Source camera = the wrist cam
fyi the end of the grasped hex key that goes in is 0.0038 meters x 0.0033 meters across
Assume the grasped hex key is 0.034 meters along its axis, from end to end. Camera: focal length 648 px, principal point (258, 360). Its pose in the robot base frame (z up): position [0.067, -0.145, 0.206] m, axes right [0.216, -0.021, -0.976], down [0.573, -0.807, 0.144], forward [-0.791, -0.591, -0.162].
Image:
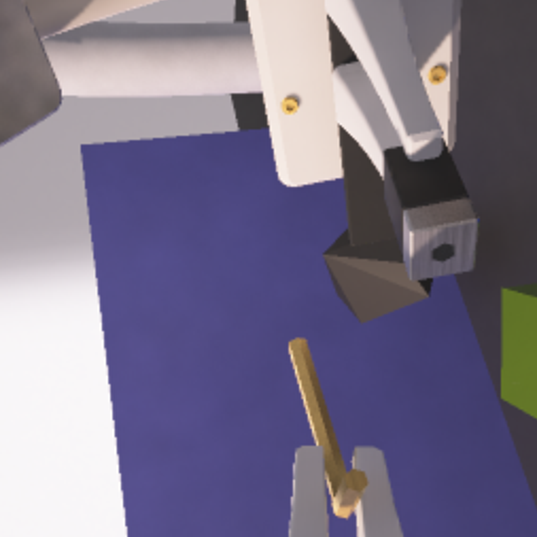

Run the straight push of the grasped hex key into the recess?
Not yet. Swing the grasped hex key's tail end 6 degrees left and 10 degrees towards the camera, pivoting on its tip. Twist it 11 degrees counterclockwise, as seen from its tail end. Shift the grasped hex key 28.8 mm right and 12.1 mm towards the camera. Then guide it straight in.

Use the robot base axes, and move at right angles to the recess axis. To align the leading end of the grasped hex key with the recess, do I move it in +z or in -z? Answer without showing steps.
-z

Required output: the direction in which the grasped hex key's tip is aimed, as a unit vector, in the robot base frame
[-0.92, 0.40, 0.01]

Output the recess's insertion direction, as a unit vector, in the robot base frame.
[-0.95, 0.27, -0.14]
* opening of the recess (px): (443, 252)
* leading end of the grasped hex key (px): (296, 342)
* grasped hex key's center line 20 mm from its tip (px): (325, 437)
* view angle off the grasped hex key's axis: 60 degrees
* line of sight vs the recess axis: 47 degrees
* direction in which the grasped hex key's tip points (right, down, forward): [-0.22, -0.84, 0.49]
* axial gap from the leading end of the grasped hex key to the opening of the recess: 1.4 mm
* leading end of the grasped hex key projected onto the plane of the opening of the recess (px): (295, 336)
